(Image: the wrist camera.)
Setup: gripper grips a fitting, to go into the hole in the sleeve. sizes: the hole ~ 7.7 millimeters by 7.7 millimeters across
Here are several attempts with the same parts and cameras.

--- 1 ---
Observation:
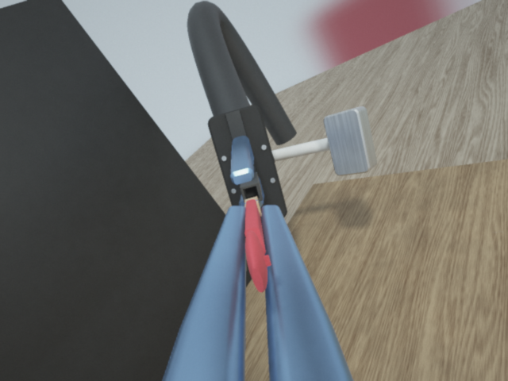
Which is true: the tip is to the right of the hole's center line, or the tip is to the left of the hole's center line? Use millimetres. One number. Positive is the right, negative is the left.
1
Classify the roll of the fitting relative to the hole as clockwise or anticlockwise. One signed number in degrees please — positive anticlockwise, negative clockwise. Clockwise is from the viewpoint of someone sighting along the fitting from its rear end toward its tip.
0.3
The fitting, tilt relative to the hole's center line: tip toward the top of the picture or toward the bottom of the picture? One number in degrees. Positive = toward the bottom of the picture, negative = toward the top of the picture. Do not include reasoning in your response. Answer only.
0.2
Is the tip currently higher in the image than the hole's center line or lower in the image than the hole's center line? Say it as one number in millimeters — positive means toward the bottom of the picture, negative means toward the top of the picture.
3
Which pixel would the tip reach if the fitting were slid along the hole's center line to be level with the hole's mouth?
(252, 198)
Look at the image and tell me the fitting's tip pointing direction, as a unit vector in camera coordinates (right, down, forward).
[-0.01, -0.19, 0.98]

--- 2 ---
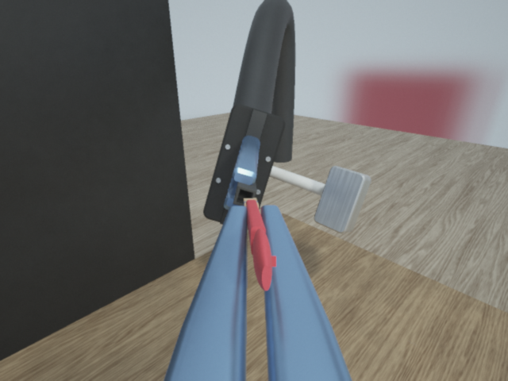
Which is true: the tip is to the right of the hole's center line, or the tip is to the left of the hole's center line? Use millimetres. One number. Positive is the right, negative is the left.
3
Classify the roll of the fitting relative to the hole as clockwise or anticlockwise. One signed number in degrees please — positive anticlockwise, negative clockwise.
17.8
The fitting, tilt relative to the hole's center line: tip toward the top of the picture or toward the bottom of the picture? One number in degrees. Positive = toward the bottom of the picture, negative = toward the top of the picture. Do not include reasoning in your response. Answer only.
0.7
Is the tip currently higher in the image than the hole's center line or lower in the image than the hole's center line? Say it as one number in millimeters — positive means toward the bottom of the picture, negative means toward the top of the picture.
2
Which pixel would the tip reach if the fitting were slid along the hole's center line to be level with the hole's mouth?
(250, 201)
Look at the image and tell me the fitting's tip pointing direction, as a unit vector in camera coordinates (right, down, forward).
[-0.06, -0.18, 0.98]

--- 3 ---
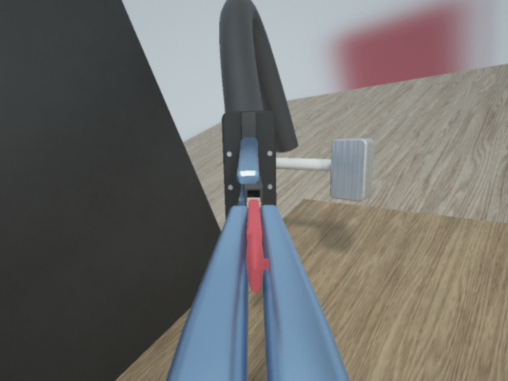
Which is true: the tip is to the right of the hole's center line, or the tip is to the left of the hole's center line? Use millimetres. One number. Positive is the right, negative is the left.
0
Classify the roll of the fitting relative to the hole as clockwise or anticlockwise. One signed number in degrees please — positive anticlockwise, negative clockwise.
0.0
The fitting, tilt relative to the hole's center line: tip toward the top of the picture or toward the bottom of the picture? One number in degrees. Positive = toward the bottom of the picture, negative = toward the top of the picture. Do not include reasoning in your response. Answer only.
0.0
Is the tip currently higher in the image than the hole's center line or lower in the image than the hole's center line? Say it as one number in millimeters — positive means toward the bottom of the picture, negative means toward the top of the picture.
0
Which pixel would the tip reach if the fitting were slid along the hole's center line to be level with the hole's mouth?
(253, 196)
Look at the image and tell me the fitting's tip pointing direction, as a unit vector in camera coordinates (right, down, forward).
[0.00, -0.20, 0.98]

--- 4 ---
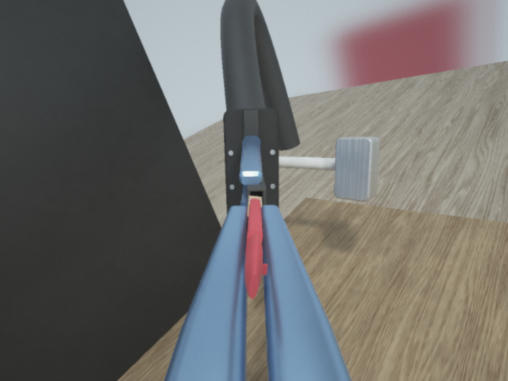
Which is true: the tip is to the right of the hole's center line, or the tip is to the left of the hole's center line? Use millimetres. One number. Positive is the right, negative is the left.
-1
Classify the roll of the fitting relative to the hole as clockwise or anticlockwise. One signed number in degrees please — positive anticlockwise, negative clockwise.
-6.9
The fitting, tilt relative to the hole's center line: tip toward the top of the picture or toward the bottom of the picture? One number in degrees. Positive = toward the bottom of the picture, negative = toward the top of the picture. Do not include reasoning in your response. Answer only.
-1.1
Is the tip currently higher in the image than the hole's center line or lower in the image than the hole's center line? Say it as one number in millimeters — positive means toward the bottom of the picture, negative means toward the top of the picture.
0
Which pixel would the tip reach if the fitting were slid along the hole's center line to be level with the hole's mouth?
(254, 197)
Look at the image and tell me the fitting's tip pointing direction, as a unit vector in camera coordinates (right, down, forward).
[0.01, -0.22, 0.97]

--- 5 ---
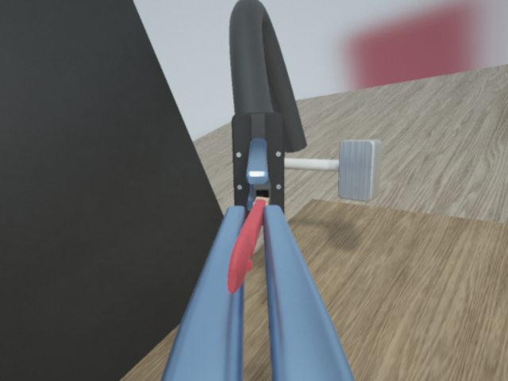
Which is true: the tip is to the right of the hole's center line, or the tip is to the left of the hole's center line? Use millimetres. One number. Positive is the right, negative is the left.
0
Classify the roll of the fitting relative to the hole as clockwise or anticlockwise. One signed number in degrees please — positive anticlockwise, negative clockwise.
-6.5
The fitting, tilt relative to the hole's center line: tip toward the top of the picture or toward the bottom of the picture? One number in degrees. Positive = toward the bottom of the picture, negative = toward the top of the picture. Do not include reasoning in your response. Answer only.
-0.2
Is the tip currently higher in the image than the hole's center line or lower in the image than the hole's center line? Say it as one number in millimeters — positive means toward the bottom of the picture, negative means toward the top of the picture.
-1
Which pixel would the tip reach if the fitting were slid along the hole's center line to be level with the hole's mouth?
(262, 194)
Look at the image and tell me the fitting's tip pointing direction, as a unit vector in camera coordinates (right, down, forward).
[0.13, -0.20, 0.97]

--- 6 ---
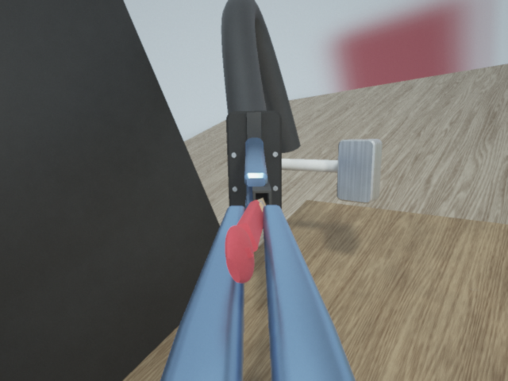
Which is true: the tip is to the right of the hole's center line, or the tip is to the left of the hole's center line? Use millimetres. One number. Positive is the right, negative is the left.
-2
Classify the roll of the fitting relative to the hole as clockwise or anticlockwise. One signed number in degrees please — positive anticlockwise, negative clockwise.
22.3
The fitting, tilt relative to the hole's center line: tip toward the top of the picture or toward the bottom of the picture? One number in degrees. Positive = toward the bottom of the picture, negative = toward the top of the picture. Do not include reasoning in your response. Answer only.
2.8
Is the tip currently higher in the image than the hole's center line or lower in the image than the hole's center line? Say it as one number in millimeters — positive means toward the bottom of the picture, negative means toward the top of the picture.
1
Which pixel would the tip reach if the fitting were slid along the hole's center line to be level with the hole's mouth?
(259, 200)
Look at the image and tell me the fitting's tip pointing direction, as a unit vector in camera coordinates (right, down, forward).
[0.10, -0.15, 0.98]

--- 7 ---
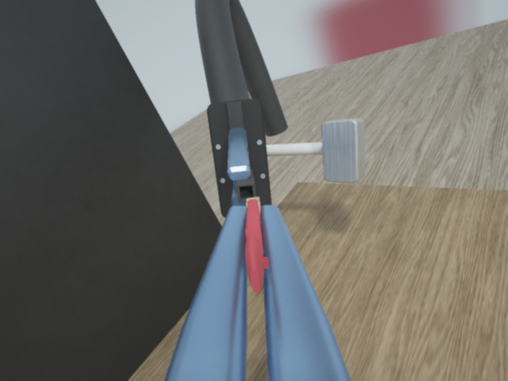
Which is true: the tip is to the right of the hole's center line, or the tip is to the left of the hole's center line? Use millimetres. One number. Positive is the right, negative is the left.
4
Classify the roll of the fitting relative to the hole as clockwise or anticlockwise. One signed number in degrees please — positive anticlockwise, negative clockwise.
1.6
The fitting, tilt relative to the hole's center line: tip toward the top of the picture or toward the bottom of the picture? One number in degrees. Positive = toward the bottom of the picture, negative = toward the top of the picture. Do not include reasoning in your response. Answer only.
3.1
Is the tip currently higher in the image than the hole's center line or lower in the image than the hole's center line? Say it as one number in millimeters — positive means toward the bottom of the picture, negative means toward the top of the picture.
2
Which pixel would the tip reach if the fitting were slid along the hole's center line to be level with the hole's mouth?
(252, 196)
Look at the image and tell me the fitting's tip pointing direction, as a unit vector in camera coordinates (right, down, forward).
[0.00, -0.20, 0.98]

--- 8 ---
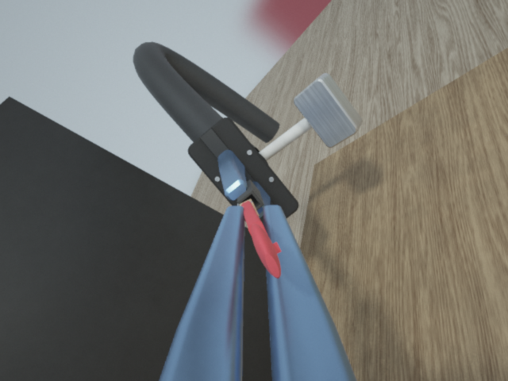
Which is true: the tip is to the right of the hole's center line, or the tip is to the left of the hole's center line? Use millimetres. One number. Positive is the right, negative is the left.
-2
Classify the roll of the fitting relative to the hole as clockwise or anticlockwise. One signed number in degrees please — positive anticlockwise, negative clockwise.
-13.9
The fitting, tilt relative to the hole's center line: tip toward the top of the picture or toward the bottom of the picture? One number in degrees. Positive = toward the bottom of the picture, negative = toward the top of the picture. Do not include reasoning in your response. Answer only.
2.5
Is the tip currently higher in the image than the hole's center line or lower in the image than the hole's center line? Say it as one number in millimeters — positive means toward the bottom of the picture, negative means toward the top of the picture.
0
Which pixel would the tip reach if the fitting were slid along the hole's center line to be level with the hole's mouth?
(247, 204)
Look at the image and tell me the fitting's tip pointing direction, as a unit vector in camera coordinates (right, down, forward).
[-0.09, -0.12, 0.99]
